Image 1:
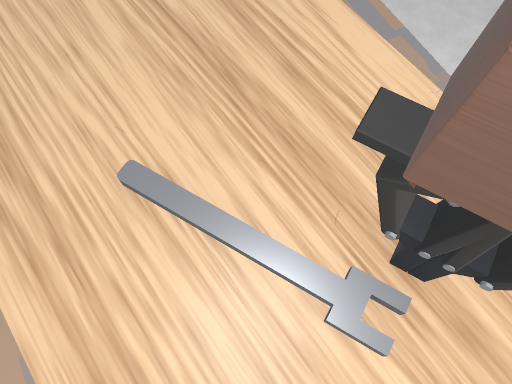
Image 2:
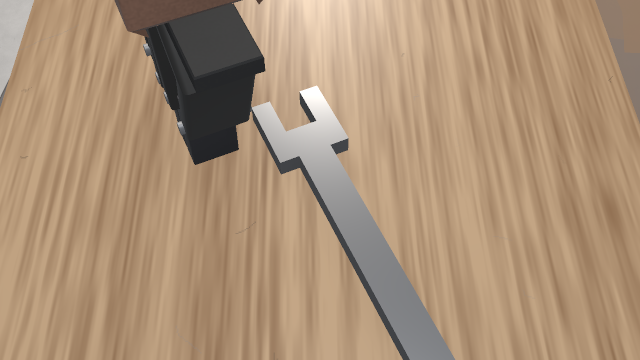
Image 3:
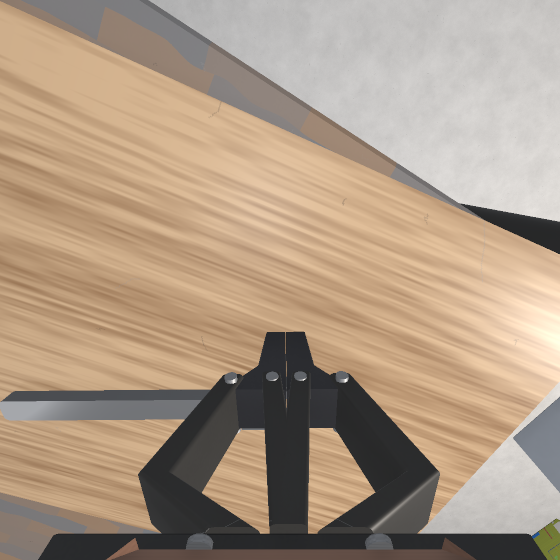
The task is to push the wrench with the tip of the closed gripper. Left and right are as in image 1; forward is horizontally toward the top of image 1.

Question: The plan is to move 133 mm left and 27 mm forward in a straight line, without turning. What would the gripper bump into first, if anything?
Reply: The wrench
